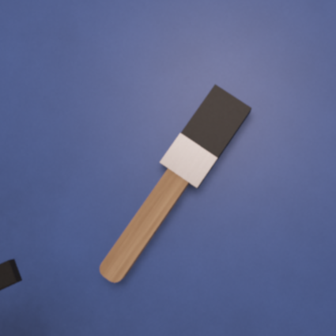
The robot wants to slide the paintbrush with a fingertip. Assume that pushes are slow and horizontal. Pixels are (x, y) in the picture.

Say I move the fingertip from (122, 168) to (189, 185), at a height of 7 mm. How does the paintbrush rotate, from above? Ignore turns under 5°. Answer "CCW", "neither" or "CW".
CCW
